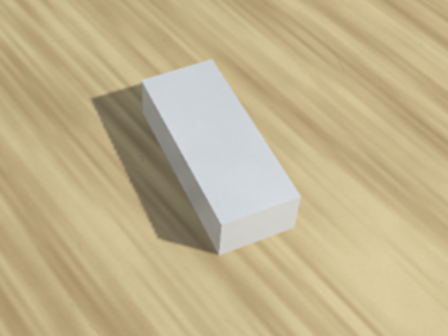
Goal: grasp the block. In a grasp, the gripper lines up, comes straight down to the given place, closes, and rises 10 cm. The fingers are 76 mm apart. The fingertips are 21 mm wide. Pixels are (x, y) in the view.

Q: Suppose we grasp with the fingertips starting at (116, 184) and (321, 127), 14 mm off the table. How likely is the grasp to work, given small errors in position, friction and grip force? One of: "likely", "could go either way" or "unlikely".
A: likely
